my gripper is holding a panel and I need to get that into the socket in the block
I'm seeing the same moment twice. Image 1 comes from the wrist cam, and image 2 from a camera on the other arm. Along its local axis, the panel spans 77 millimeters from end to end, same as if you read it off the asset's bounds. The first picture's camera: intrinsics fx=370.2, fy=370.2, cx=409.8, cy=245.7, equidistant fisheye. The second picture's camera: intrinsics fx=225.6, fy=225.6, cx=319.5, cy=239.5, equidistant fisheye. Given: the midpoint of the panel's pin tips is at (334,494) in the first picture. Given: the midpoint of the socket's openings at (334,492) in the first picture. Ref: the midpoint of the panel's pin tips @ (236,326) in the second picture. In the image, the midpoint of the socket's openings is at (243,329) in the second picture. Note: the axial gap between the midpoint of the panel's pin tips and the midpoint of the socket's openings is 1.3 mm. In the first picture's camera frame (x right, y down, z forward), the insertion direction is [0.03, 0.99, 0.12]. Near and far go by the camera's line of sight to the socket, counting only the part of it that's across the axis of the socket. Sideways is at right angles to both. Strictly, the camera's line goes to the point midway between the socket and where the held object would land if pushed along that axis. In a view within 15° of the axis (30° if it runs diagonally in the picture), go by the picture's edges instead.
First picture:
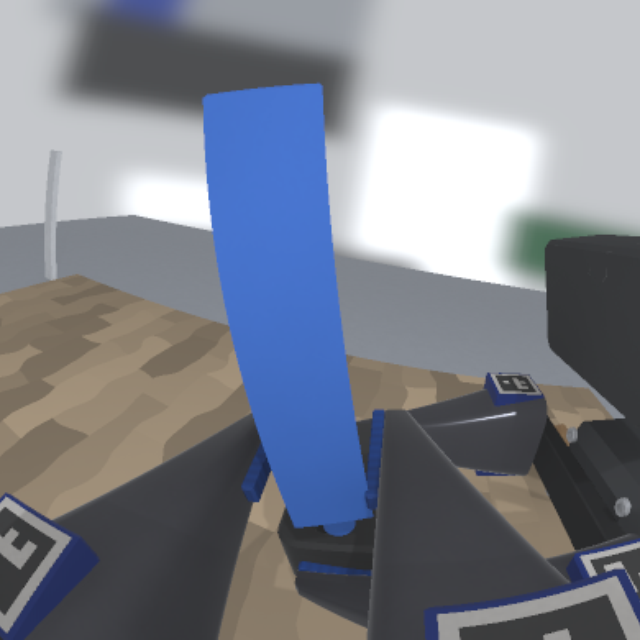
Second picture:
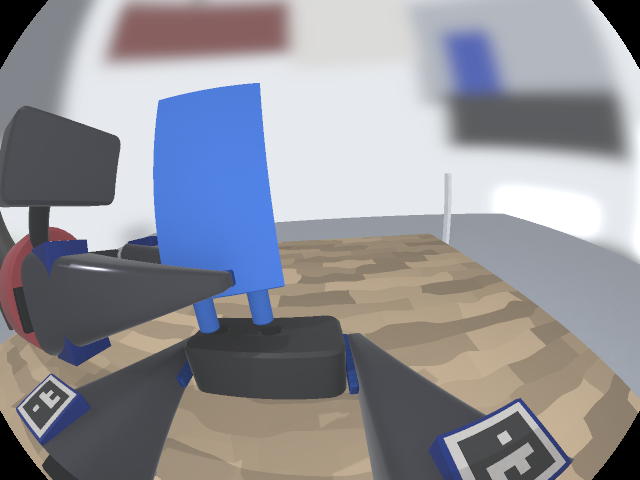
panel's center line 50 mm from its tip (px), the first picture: (290,283)
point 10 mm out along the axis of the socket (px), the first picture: (328,461)
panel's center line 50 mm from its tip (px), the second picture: (211,169)
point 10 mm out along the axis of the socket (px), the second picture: (238,300)
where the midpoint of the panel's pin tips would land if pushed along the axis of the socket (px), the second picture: (237,330)
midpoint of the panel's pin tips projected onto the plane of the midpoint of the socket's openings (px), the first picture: (335,498)

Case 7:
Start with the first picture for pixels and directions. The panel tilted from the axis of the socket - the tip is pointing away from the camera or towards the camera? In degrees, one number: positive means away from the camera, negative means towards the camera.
4.2

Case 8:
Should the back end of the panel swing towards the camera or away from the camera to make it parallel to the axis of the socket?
away

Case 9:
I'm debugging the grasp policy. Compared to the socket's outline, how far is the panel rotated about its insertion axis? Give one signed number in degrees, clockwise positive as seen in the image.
-14.0°

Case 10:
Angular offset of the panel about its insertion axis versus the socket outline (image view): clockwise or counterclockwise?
counterclockwise

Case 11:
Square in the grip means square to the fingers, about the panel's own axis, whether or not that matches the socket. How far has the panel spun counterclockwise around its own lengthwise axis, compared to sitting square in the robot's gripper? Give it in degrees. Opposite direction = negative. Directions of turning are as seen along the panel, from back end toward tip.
14.0

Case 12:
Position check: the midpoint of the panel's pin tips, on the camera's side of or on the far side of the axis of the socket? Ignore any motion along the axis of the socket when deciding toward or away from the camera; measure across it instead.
camera's side

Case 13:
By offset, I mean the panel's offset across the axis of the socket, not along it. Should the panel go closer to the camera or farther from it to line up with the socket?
Farther

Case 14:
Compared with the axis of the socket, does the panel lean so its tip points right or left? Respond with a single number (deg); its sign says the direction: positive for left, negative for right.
-2.8

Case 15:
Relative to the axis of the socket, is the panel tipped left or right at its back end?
left
